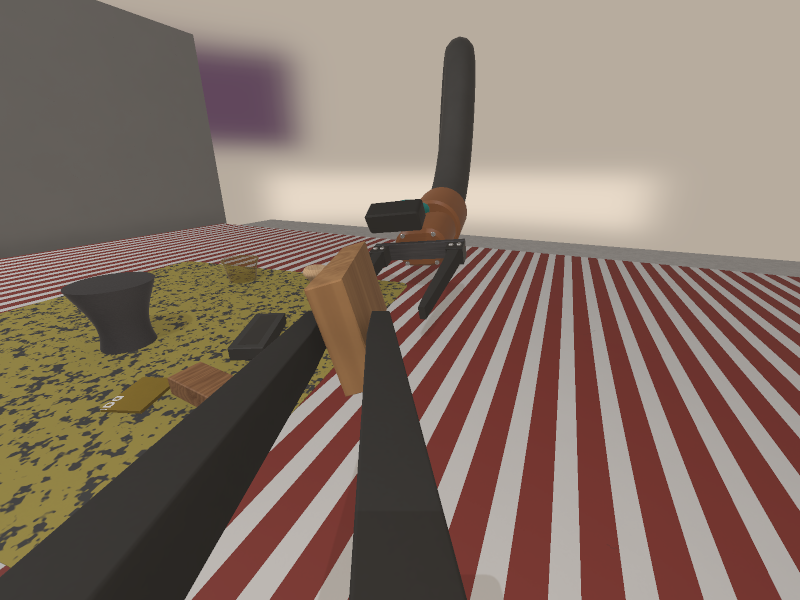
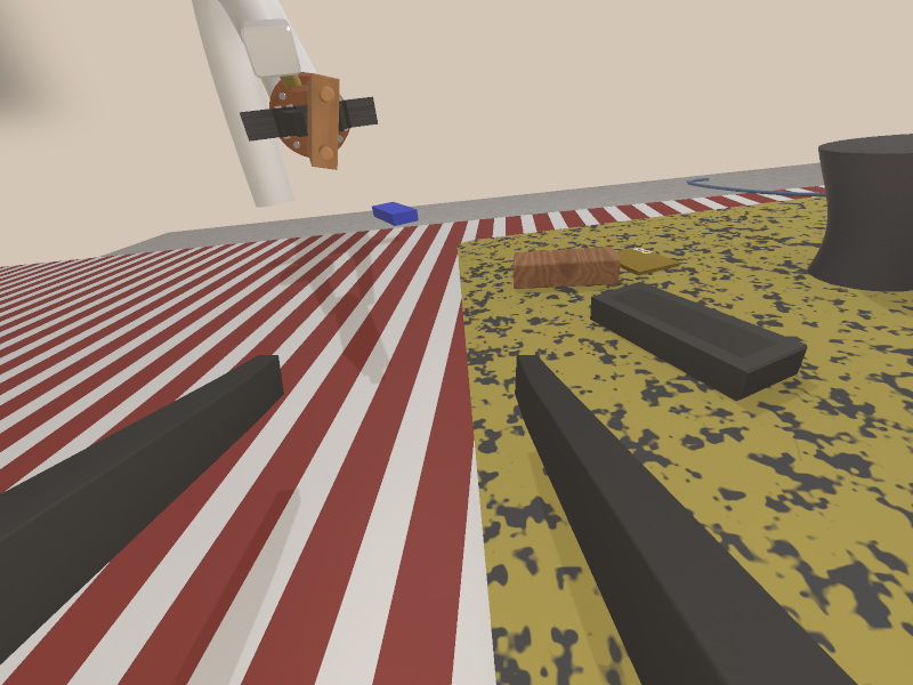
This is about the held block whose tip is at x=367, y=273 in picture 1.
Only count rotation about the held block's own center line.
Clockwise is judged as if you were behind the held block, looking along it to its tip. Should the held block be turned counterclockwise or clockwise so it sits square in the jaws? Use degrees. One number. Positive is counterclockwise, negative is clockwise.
-16
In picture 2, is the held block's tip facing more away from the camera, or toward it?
Toward
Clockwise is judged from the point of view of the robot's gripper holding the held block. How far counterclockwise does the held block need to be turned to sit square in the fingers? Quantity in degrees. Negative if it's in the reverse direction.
-16
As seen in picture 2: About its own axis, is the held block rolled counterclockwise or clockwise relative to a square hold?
Clockwise
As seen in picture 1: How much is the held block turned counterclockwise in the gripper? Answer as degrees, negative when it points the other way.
+16
